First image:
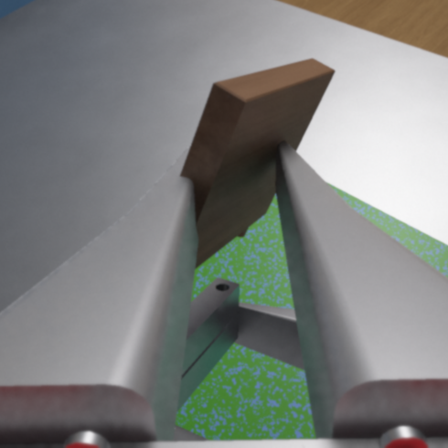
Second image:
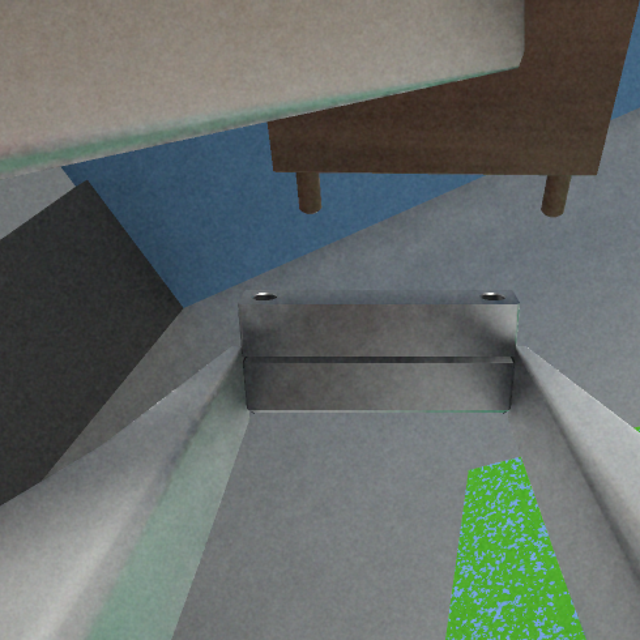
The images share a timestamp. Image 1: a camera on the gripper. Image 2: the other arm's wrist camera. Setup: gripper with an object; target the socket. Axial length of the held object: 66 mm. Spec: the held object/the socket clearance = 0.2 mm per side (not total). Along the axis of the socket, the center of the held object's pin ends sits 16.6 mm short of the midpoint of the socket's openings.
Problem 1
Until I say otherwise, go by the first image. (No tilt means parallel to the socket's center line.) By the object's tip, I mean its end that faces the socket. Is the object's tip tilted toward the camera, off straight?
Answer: No.
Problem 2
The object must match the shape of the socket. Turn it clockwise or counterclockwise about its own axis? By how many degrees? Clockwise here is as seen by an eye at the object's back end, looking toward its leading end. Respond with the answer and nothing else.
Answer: counterclockwise, 2°
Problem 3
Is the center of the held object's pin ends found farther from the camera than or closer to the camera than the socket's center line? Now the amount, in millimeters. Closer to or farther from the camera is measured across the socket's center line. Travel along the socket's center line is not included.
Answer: farther, 8.0 mm
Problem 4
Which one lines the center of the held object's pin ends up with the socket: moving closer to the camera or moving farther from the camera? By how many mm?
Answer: closer, 8.0 mm
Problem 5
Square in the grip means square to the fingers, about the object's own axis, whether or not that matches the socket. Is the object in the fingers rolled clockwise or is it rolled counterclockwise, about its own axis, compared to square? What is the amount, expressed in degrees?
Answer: clockwise, 32°
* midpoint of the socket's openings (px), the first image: (186, 321)
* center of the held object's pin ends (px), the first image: (204, 261)
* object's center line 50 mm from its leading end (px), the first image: (262, 128)
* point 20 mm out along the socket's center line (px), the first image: (185, 266)
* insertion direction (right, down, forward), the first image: [-0.02, 0.94, 0.35]
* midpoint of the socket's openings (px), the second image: (378, 296)
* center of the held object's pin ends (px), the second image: (430, 211)
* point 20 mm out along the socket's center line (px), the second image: (378, 192)
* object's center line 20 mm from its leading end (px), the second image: (436, 106)
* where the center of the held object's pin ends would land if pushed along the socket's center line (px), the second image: (428, 297)
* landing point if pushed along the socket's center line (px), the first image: (204, 306)
